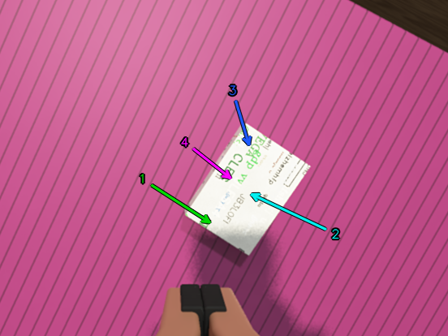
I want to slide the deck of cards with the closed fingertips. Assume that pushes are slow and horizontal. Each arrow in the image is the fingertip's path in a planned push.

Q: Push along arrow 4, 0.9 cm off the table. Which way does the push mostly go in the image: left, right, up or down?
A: right

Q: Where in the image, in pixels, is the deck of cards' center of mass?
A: (245, 188)

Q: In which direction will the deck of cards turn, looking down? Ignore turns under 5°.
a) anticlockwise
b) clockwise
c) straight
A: c
